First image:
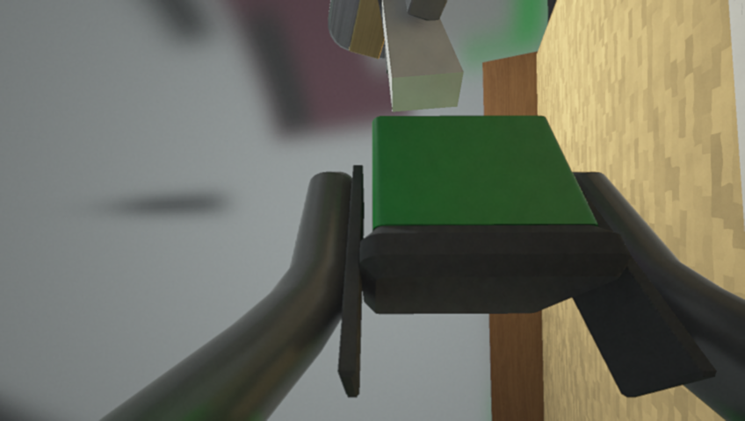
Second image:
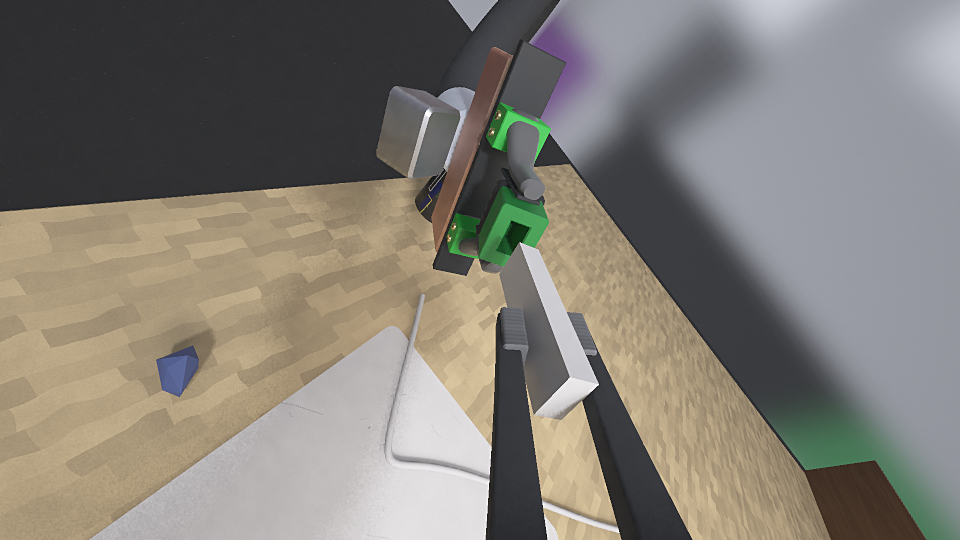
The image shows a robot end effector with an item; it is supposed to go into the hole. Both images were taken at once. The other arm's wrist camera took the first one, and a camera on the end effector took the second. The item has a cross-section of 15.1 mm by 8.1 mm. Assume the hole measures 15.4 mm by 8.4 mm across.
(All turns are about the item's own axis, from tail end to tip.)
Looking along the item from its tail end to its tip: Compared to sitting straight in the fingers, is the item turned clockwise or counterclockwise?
clockwise
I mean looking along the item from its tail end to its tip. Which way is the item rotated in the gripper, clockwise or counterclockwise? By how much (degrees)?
clockwise, 21°
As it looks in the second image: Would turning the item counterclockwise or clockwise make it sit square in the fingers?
counterclockwise
